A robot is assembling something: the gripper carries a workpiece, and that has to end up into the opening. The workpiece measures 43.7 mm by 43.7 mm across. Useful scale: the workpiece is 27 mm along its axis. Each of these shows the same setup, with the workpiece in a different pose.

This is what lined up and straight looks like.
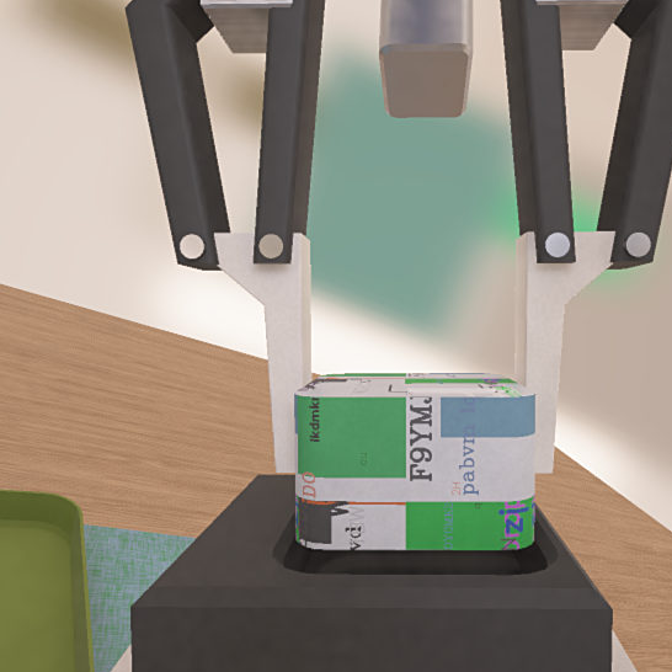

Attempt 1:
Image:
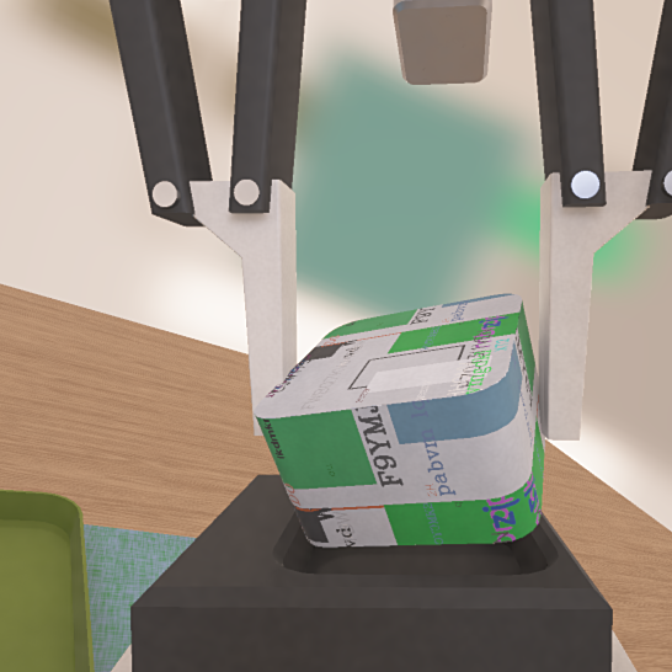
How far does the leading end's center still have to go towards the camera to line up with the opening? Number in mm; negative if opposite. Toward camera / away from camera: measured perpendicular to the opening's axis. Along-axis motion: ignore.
-5.3

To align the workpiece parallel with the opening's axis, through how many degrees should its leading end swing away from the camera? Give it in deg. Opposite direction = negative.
-18.6

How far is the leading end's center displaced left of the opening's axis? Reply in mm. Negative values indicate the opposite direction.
-4.3

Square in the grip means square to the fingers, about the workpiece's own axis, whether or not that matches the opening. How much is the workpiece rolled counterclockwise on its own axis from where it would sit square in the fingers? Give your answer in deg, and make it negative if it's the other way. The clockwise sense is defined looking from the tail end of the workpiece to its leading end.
-11.5

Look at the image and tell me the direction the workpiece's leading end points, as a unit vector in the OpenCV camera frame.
[0.27, 0.90, 0.34]

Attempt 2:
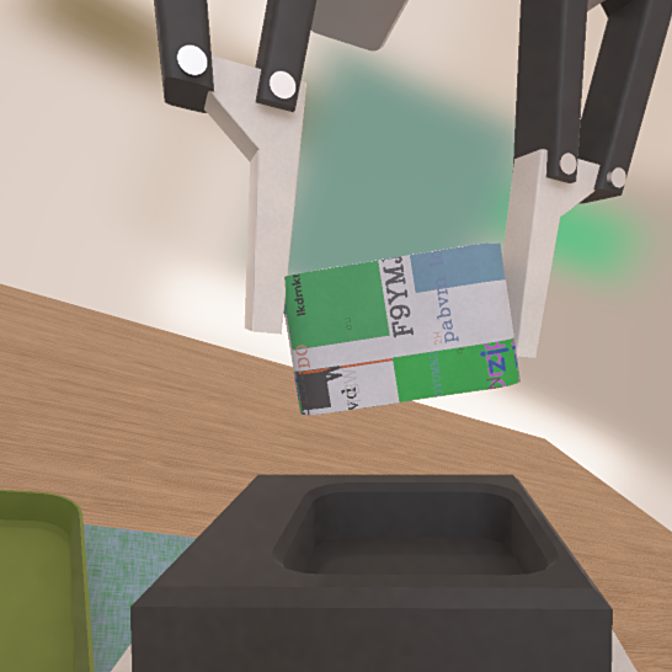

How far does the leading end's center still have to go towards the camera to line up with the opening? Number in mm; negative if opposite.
8.0

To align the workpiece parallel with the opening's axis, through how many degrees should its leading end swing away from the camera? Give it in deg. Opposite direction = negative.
0.1

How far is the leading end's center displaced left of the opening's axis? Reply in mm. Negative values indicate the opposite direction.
0.3

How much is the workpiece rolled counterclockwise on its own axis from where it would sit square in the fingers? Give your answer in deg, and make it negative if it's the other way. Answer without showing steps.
-27.3

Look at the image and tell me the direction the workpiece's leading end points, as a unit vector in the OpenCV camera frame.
[0.15, 0.99, 0.04]

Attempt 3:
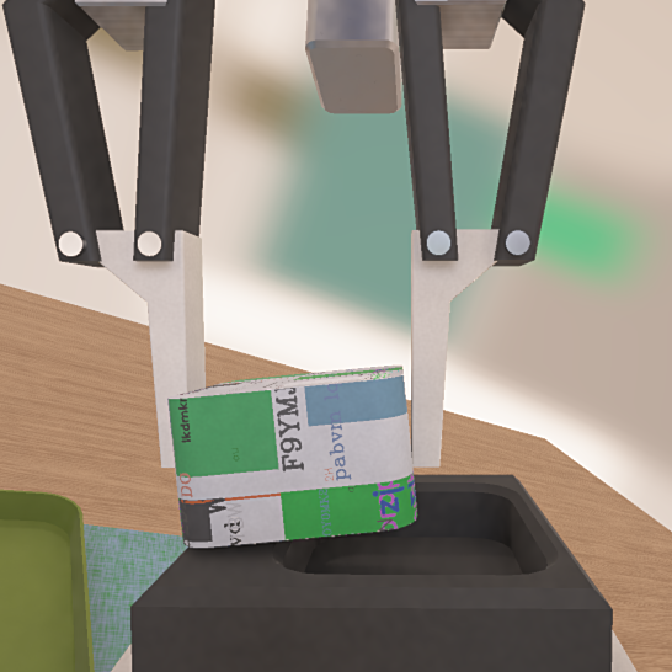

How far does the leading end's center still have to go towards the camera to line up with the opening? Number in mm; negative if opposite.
2.9

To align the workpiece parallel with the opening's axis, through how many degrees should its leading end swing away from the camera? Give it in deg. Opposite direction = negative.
1.8

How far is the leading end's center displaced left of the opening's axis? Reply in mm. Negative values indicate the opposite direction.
21.1

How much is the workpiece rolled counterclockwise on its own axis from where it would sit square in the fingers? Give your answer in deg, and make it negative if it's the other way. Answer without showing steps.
-0.1

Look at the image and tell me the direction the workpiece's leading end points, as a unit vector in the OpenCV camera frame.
[0.10, 1.00, 0.02]

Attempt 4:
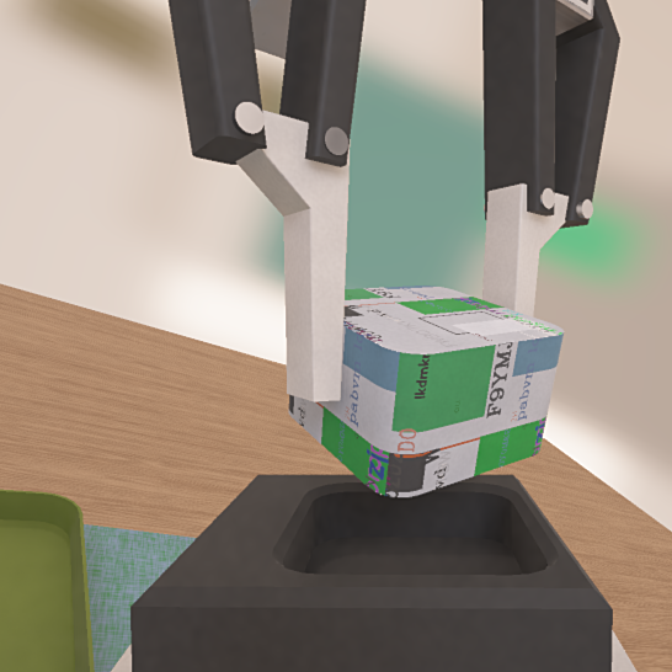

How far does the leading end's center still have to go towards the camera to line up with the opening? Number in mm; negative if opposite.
6.4

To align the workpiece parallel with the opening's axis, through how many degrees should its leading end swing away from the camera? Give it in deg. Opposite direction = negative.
-15.3

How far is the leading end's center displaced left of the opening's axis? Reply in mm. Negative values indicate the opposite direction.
0.3

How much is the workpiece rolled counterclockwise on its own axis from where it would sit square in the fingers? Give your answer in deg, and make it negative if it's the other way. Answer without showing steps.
1.2

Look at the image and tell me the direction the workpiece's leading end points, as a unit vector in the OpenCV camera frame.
[-0.10, 0.95, 0.31]

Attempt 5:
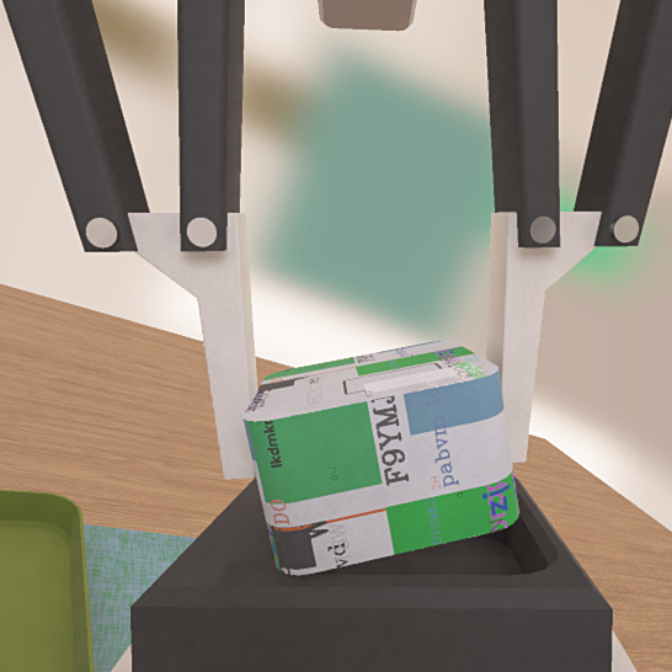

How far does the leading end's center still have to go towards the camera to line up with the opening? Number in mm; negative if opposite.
-4.1

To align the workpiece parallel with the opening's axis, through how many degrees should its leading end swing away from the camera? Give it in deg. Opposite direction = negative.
-7.0

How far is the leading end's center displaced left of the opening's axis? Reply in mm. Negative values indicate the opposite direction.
5.0

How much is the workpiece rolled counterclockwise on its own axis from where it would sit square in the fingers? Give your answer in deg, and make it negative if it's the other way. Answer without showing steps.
0.5

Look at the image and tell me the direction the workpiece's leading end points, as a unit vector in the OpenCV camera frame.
[0.17, 0.97, 0.17]

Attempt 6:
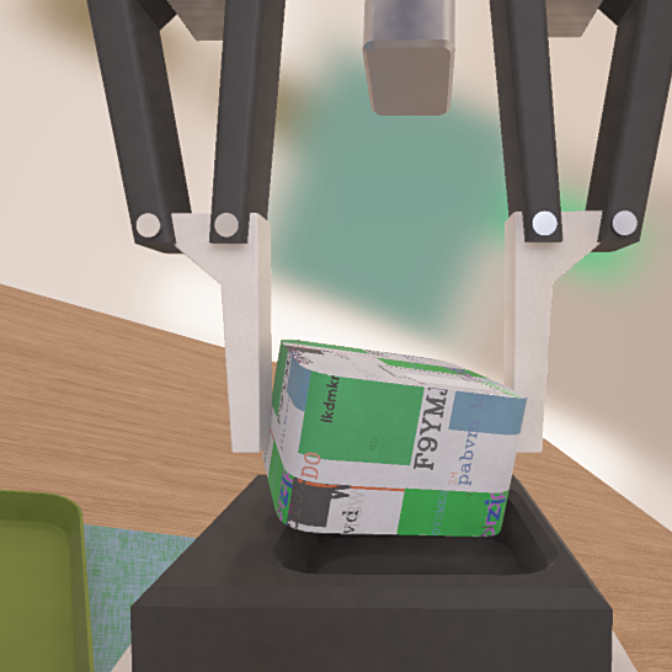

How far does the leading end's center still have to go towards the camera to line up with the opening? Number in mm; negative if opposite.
0.6

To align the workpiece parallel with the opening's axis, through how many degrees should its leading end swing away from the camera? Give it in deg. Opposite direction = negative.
-3.0

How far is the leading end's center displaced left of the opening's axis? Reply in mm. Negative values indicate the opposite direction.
8.8

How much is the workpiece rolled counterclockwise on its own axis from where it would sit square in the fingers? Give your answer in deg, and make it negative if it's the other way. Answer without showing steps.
19.2

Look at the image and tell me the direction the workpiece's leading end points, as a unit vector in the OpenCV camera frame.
[-0.18, 0.98, 0.10]

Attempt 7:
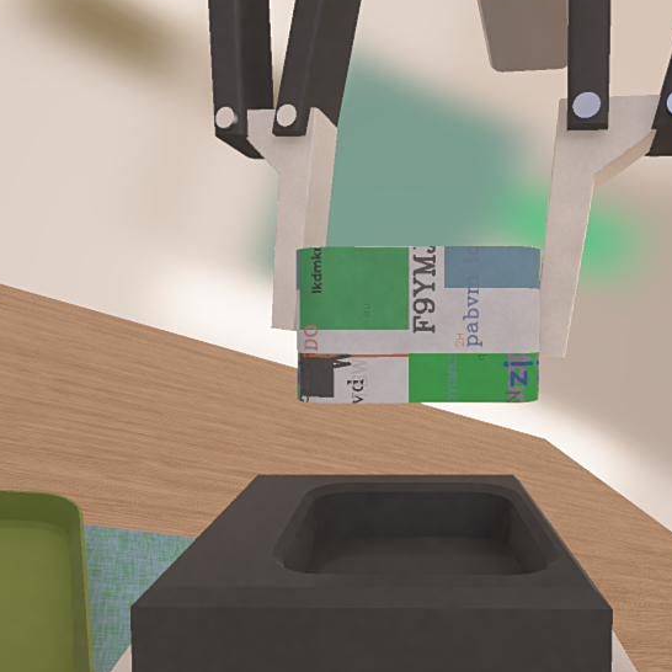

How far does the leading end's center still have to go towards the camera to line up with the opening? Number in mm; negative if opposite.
0.1

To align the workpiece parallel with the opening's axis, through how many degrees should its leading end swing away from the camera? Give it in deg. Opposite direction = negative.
0.0

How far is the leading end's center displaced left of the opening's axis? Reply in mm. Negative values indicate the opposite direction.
-0.6

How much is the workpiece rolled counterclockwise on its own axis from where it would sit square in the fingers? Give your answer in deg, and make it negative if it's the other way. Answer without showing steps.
17.3

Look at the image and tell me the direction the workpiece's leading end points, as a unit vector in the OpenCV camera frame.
[0.00, 1.00, 0.05]
